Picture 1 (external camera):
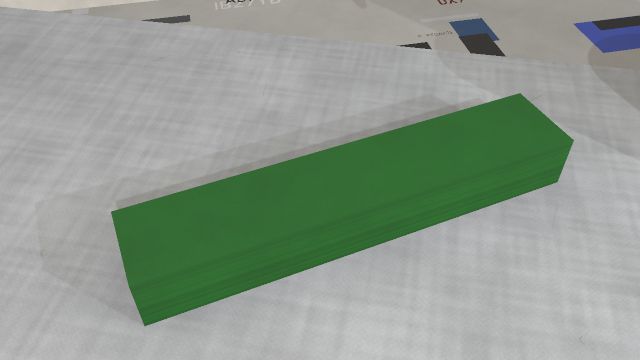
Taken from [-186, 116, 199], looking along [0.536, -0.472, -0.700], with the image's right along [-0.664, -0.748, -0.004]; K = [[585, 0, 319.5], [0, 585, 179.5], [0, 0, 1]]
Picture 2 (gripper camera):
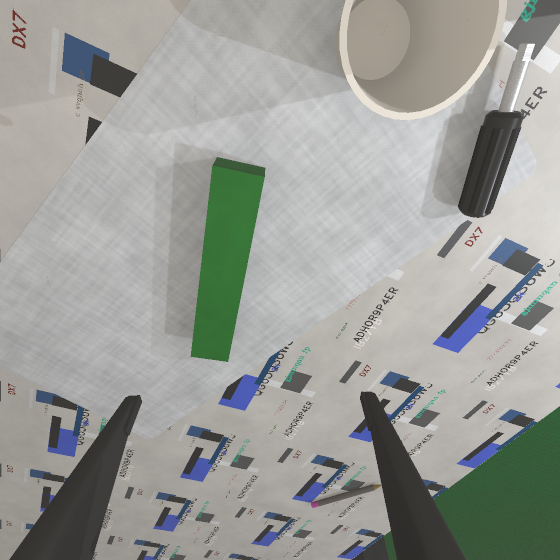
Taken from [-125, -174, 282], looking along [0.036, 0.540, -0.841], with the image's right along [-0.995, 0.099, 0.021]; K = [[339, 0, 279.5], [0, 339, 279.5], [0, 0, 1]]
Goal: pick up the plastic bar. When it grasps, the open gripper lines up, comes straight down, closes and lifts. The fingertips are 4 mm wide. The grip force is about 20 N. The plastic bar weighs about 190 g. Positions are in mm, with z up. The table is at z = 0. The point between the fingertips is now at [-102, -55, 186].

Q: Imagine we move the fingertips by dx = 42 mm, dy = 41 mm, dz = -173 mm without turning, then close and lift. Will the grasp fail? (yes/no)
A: no

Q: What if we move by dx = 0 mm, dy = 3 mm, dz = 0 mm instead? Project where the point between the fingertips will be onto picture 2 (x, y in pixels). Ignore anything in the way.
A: [252, 400]

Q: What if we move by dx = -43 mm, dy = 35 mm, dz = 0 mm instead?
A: [350, 435]
